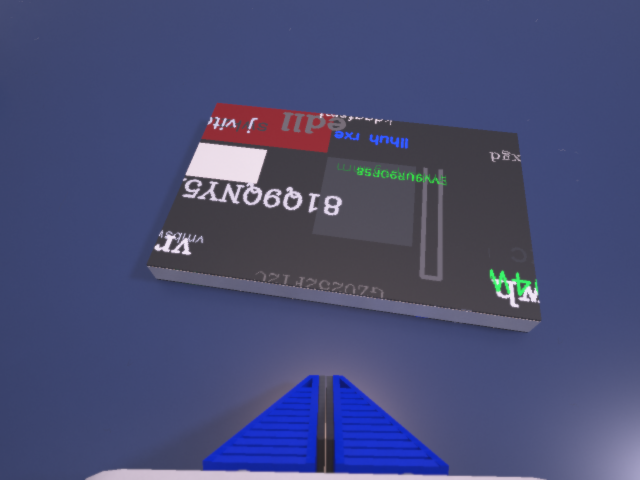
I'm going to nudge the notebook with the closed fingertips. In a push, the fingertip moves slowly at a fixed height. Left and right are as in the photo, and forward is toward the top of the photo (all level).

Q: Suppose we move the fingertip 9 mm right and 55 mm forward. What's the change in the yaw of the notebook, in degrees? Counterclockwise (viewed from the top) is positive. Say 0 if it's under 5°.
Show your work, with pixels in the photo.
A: The push goes from (325, 391) to (346, 248).
In the photo, it goes mostly up.
The center of mass is at (349, 201).
The push's line passes through the center of mass.
Pushing up, through the center of mass, slides it with almost no turn.
Answer: 0

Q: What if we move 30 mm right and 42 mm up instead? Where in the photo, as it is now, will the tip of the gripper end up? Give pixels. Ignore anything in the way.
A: (449, 350)

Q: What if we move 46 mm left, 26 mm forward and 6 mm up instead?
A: (192, 312)

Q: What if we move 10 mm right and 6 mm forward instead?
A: (354, 372)
